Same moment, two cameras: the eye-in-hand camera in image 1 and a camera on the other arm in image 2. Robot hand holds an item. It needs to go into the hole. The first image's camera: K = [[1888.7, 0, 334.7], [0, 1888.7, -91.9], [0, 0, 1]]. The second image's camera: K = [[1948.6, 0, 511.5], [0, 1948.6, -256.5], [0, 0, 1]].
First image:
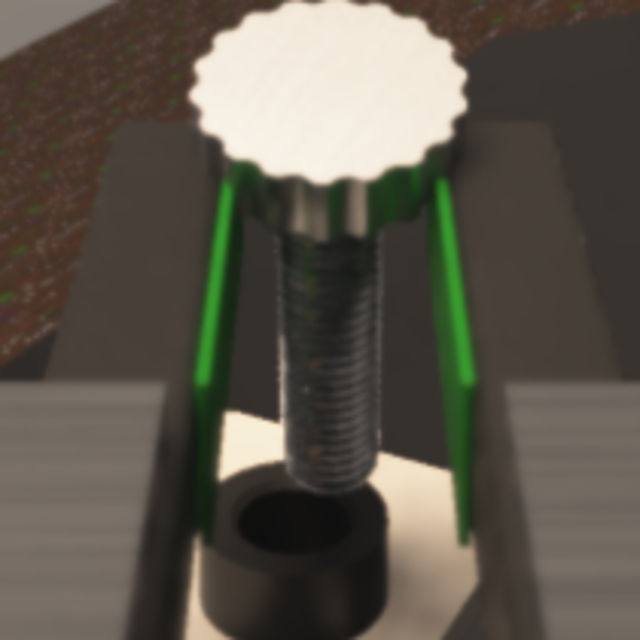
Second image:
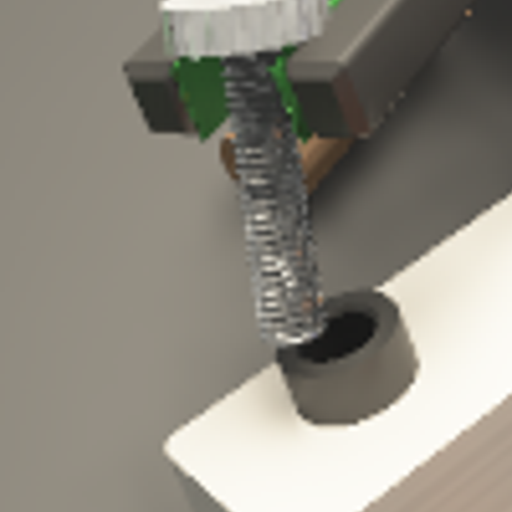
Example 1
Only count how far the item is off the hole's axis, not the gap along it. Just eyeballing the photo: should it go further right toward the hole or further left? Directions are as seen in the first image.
It should go further left.

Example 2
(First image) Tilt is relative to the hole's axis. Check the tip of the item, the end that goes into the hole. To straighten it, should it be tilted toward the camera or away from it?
Toward the camera

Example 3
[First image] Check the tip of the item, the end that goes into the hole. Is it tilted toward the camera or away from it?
Away from it

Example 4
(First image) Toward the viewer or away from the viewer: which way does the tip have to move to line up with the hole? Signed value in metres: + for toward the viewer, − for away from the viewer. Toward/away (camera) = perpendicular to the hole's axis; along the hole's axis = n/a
+0.0037

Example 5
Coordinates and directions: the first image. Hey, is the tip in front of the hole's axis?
No

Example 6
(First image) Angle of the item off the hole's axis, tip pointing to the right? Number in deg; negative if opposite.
+0.6

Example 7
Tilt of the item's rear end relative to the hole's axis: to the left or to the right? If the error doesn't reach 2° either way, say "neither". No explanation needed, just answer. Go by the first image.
neither
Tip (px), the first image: x=330, y=458
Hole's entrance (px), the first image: x=293, y=514
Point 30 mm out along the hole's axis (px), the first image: x=294, y=174
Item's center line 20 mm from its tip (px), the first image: x=329, y=289
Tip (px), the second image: x=293, y=333
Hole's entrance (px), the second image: x=337, y=332
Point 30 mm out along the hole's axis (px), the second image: x=251, y=118
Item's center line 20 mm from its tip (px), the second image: x=269, y=164
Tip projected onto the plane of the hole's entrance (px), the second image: x=301, y=352
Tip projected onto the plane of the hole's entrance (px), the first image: x=330, y=487
